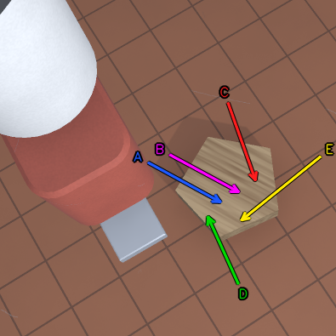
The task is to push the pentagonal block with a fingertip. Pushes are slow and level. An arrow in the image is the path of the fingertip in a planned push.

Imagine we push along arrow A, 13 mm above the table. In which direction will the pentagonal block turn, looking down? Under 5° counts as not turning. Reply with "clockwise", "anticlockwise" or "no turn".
anticlockwise

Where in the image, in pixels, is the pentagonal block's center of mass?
(230, 187)

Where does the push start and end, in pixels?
From (148, 162) to (219, 201)
